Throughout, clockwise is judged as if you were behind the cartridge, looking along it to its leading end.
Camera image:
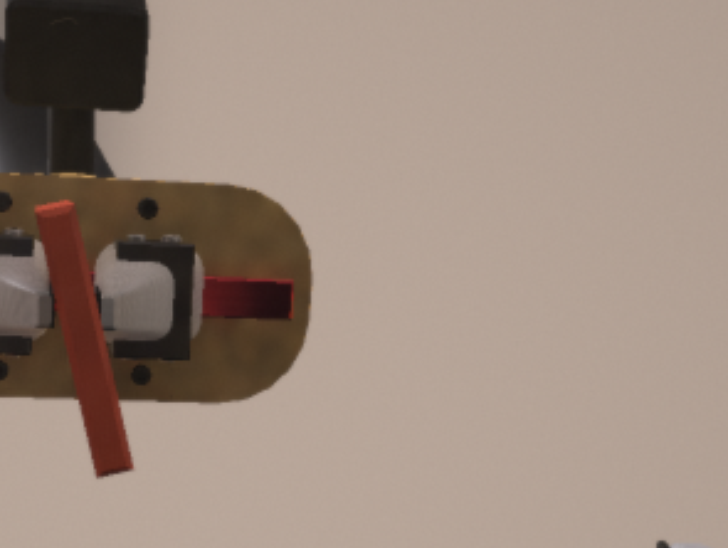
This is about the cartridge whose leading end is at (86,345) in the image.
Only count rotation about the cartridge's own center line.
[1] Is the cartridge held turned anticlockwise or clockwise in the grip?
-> clockwise
